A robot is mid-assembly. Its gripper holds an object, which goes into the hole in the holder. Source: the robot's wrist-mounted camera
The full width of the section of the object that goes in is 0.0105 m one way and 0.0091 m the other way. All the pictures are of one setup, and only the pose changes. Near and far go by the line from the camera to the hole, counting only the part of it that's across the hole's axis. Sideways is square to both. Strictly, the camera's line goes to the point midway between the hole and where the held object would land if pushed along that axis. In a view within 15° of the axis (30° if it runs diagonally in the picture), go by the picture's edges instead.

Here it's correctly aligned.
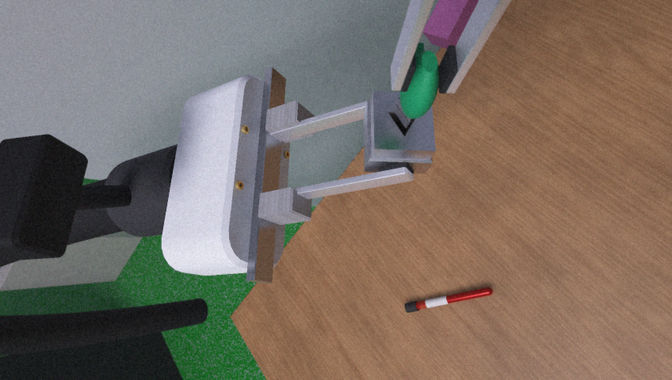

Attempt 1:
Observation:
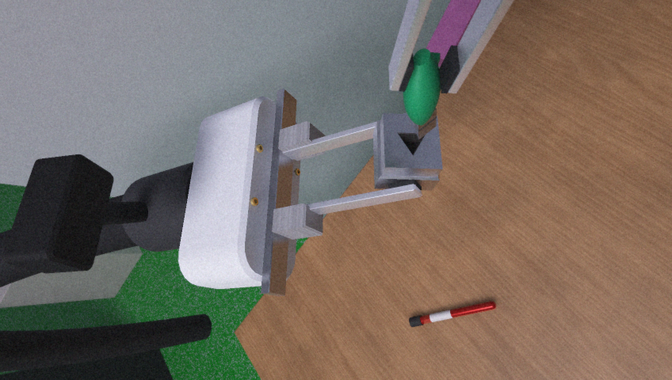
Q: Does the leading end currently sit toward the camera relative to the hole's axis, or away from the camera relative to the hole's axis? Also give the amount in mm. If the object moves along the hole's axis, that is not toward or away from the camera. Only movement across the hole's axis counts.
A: Toward, 3.8 mm
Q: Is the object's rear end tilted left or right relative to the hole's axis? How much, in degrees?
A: Left, 18.3°
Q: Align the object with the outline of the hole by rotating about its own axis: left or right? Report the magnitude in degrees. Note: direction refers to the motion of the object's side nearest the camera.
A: Right, 20.4°
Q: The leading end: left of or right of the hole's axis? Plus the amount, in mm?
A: Right, 2.0 mm
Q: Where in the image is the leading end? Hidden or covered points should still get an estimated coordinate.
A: (422, 129)
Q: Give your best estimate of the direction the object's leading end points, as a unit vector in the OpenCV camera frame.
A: [0.19, 0.55, 0.81]

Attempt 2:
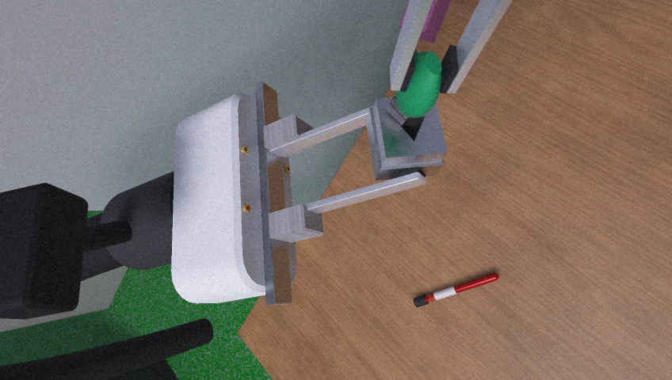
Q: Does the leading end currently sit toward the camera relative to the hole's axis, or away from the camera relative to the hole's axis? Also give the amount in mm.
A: Away, 2.2 mm
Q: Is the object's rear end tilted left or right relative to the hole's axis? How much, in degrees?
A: Right, 7.3°
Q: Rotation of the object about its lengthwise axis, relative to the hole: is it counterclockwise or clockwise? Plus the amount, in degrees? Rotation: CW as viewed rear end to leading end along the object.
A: Counterclockwise, 6.1°
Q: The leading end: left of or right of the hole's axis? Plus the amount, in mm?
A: Left, 7.3 mm
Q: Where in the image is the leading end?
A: (398, 113)
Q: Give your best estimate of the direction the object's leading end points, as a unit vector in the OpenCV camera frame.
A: [-0.17, 0.28, 0.94]

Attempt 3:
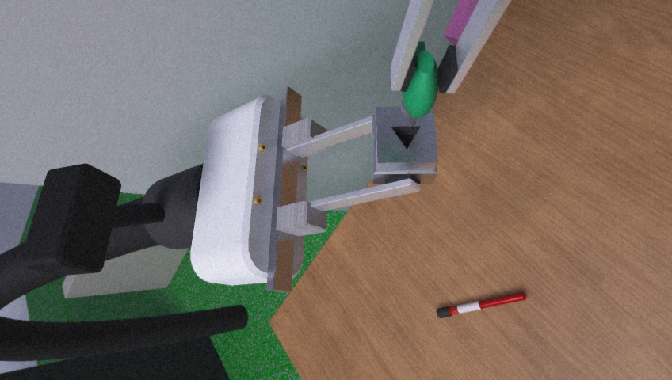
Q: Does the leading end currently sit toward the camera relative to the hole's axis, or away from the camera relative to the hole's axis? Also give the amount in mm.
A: Away, 4.0 mm
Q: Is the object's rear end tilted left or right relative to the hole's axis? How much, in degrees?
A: Left, 0.2°
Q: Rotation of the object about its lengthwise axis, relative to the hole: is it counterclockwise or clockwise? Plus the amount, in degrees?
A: 0.0°
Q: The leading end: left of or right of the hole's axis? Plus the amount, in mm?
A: Right, 0.8 mm
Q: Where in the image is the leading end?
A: (412, 115)
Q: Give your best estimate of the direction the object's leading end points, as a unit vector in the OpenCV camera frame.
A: [0.07, 0.31, 0.95]

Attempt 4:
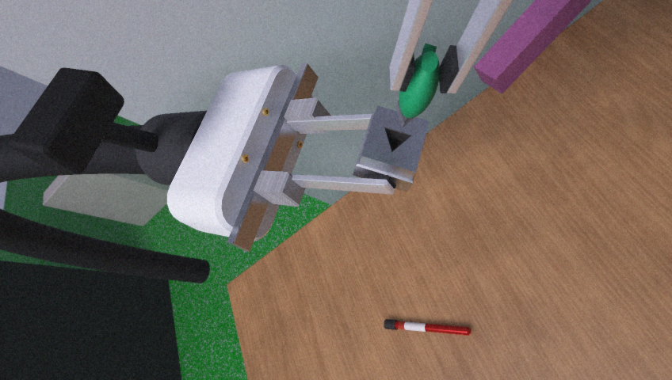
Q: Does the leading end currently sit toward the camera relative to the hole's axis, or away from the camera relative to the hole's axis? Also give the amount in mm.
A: Away, 0.4 mm
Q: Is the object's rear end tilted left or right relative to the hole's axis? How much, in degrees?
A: 0.0°
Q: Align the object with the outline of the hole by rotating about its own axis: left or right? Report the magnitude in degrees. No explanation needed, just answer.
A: 0.0°
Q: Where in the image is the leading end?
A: (405, 117)
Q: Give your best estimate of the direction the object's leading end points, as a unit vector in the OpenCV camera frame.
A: [-0.06, 0.33, 0.94]

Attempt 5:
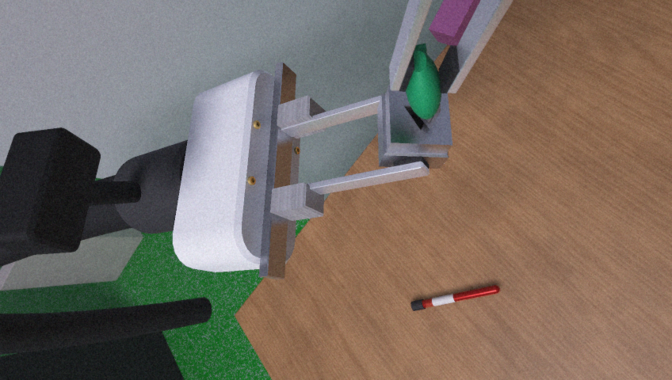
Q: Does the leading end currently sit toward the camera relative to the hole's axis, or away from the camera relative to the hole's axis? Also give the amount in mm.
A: Toward, 1.3 mm
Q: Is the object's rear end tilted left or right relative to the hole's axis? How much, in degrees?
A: Left, 20.5°
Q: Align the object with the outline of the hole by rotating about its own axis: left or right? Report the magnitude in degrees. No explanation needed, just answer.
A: 0.0°
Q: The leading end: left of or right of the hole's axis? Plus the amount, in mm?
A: Right, 4.7 mm
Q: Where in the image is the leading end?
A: (429, 118)
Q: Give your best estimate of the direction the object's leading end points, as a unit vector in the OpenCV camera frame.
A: [0.32, 0.37, 0.87]

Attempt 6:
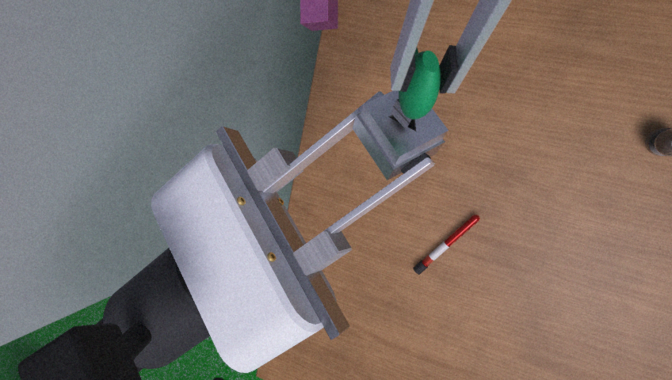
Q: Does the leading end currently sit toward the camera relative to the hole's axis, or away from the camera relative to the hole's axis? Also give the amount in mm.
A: Toward, 2.6 mm
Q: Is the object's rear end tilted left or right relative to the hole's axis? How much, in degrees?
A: 0.0°
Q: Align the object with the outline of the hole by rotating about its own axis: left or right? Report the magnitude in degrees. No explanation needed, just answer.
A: Right, 22.6°
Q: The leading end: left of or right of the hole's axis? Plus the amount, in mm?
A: Left, 1.0 mm
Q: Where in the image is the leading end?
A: (403, 118)
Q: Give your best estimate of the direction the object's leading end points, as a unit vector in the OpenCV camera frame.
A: [-0.09, 0.35, 0.93]

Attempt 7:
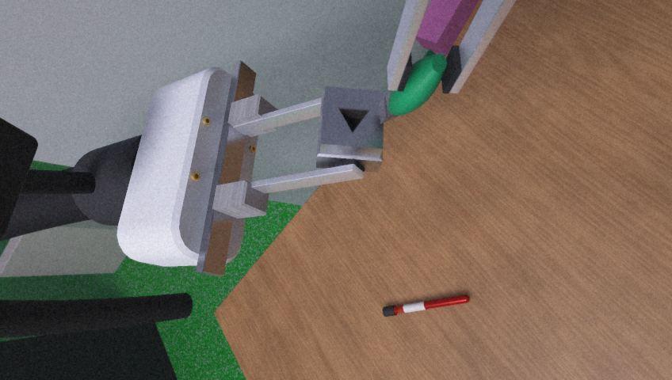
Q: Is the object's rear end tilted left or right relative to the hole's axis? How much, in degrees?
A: Right, 18.9°
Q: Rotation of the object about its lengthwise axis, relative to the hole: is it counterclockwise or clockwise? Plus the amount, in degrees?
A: Clockwise, 24.1°
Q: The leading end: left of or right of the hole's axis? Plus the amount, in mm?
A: Right, 13.5 mm
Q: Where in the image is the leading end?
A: (385, 114)
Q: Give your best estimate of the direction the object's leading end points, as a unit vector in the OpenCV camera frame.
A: [-0.39, 0.31, 0.87]
